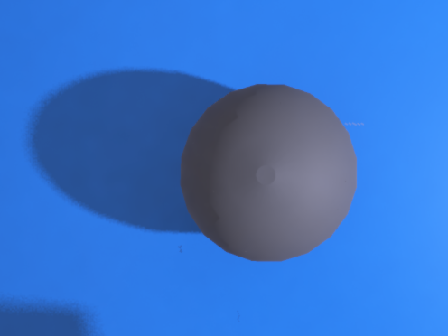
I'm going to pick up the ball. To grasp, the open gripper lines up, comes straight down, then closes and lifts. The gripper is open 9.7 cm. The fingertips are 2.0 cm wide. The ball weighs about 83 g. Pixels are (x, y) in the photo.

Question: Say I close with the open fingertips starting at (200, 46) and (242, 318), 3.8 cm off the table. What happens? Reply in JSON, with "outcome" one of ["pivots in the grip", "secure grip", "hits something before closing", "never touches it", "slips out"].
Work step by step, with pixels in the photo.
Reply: Way in: clear.
The fingers overlap it by 2.5 cm from their tips.
Width at the pads: 6.0 cm
Once gripped, the pads press on it about 15° from head-on.
Weight: about 83 g
Center of mass: (268, 171), 1.7 cm horizontally from the middle of where it's gripped
The pads can hold that.
Answer: {"outcome": "secure grip"}
